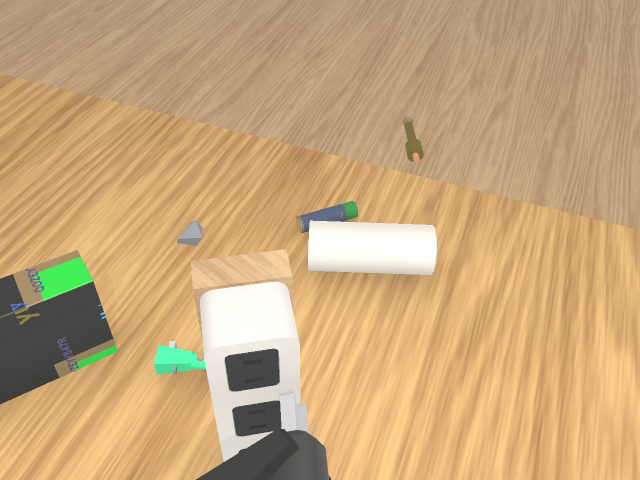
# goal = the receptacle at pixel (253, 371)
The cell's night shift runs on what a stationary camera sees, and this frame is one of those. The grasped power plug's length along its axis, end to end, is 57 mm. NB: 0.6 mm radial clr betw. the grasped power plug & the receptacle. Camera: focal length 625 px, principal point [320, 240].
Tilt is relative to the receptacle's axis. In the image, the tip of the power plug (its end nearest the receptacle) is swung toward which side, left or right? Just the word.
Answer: right
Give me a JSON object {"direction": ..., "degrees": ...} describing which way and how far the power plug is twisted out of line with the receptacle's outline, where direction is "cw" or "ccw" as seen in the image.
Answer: {"direction": "ccw", "degrees": 22.8}
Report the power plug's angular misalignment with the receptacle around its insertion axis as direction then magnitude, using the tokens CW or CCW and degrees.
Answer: CCW 22.8
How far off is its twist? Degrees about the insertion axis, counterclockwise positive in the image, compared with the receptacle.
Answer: +22.8
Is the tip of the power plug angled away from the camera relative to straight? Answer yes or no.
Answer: no
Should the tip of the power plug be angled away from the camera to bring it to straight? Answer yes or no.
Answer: yes
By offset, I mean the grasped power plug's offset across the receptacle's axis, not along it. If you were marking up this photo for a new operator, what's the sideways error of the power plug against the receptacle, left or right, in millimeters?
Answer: Right, 14.3 mm
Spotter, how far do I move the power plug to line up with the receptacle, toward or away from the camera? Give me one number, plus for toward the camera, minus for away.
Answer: +18.6 mm
